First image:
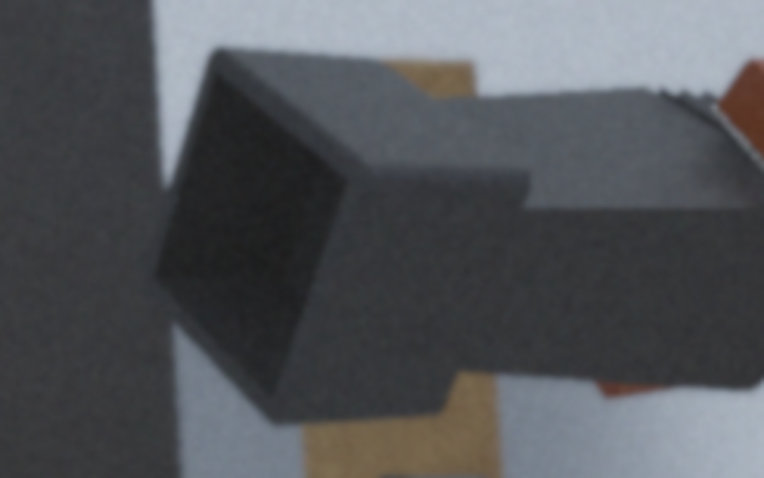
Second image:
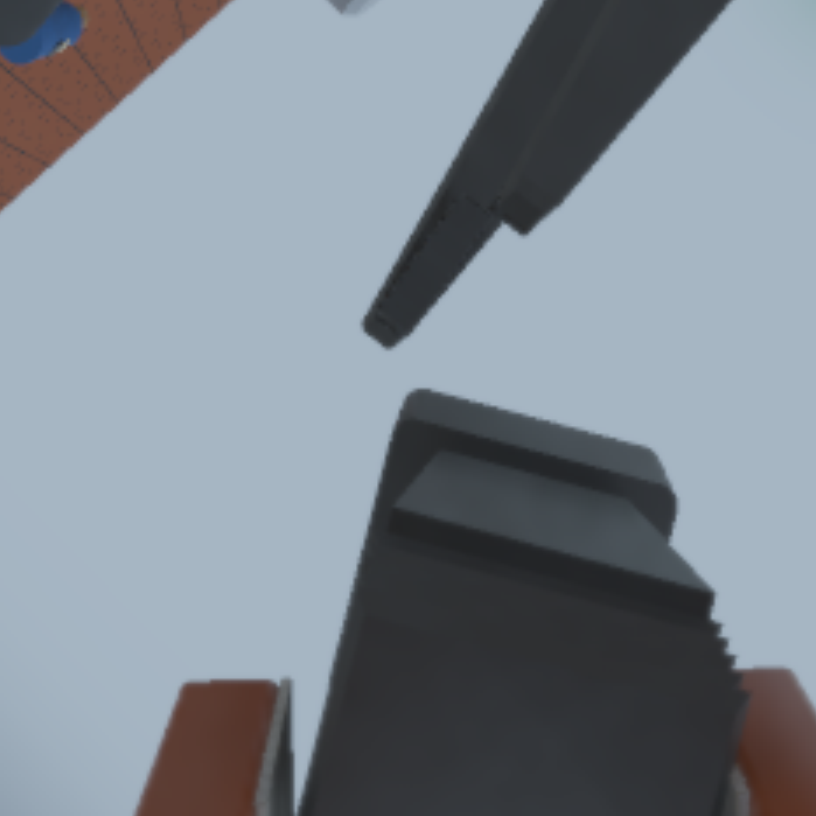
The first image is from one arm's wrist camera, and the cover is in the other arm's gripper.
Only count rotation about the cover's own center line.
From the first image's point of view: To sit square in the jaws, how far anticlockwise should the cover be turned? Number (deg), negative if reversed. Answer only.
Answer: -15.6

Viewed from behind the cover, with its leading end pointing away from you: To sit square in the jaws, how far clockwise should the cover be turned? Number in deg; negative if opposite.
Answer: -15.6

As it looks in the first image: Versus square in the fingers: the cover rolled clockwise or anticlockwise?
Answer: Anticlockwise

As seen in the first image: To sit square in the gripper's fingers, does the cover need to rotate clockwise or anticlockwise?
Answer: Clockwise
